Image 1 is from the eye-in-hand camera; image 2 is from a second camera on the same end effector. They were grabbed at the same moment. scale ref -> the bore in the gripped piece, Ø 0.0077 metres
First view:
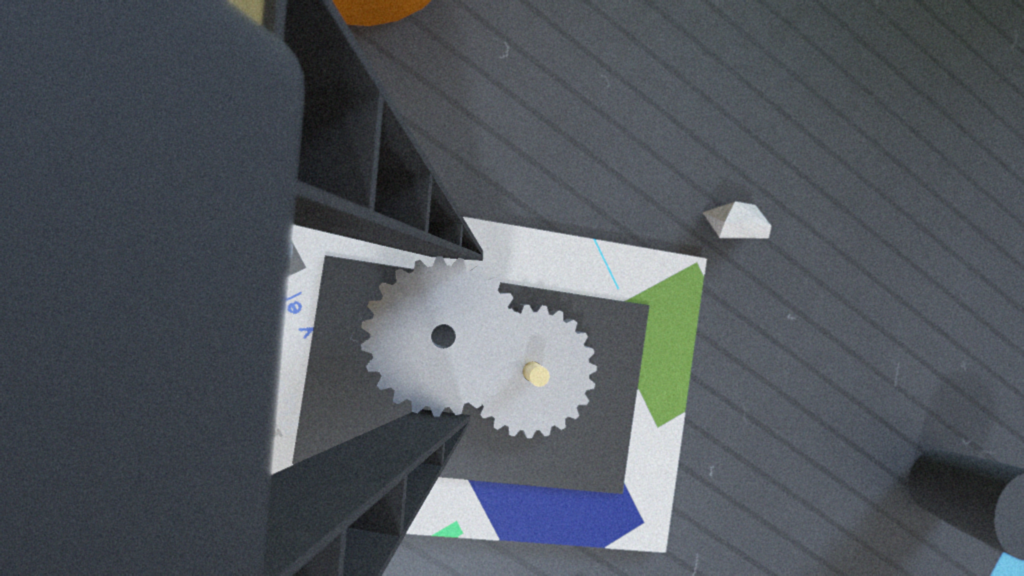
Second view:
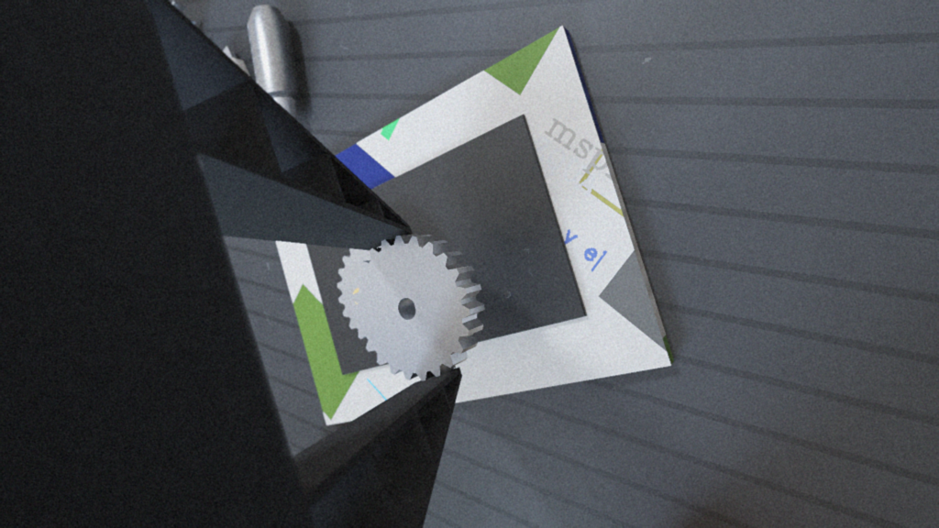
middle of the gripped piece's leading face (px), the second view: [423, 304]
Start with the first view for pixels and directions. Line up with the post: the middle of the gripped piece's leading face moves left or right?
right
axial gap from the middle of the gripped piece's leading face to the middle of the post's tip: 8.1 mm
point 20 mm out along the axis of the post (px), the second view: [321, 304]
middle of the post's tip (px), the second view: [359, 296]
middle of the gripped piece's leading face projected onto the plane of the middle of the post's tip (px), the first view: [441, 332]
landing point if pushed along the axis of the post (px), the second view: [436, 300]
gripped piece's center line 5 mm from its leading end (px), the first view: [442, 335]
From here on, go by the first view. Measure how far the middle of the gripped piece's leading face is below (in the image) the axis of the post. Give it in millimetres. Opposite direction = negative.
-16.1
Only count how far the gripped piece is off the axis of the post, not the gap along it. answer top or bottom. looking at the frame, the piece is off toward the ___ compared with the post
top
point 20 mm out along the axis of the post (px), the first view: [553, 386]
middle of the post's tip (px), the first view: [539, 376]
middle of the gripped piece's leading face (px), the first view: [442, 334]
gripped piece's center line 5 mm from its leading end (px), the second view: [414, 306]
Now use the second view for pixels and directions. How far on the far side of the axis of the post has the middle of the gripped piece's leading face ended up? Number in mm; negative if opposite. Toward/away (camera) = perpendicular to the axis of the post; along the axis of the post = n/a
-37.0
